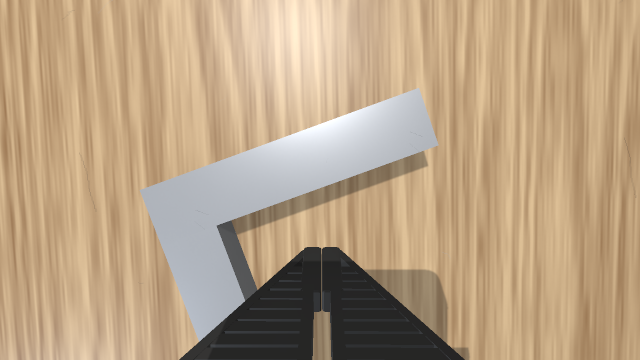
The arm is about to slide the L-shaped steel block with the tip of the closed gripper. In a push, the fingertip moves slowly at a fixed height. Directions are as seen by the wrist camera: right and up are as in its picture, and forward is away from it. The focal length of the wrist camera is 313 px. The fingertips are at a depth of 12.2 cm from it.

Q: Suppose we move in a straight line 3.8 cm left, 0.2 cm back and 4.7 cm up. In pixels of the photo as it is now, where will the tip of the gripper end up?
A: (223, 134)

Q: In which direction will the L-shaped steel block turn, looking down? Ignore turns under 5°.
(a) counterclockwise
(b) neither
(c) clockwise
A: a

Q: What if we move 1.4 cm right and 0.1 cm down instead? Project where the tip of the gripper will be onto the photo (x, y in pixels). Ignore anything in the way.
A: (357, 258)
